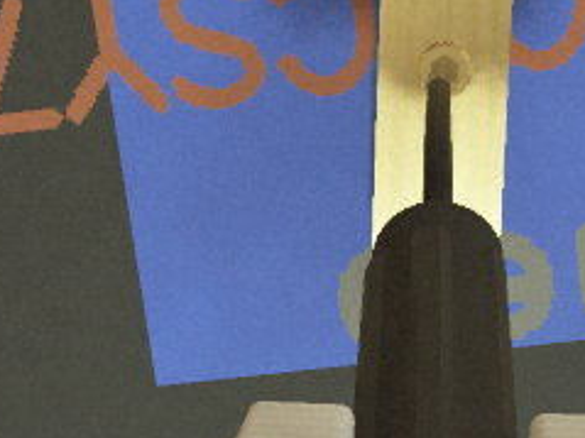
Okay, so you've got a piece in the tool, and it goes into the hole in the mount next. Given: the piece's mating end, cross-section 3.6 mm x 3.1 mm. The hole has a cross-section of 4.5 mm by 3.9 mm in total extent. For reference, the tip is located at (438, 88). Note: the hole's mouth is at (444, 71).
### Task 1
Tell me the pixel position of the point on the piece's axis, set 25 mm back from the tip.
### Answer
(437, 168)

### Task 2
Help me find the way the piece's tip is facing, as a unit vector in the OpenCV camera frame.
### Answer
[0.02, -0.58, 0.81]

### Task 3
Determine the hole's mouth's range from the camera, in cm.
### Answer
22.3 cm

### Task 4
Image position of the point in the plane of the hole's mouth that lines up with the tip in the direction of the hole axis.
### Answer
(438, 87)

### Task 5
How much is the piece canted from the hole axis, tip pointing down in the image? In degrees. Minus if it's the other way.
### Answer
-21

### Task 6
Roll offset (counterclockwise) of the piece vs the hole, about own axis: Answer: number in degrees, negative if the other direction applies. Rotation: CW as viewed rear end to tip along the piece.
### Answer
0

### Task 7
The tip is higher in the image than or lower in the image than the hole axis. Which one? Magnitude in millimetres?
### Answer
2.1 mm lower

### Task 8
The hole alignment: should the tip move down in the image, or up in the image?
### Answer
Up
